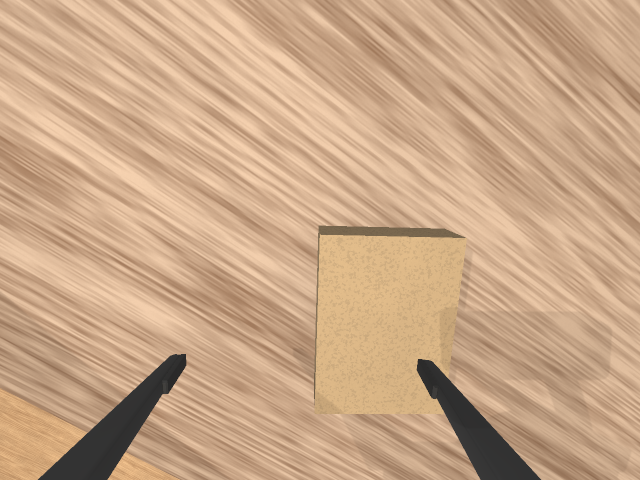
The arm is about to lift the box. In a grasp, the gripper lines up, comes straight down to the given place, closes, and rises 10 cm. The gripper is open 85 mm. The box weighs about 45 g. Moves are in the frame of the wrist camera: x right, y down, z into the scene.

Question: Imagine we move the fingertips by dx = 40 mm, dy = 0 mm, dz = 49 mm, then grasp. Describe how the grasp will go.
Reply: It's held firmly, and lifts cleanly.

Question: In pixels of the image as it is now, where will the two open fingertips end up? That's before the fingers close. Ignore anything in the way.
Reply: (303, 323) and (462, 327)

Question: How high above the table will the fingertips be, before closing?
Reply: 20 mm
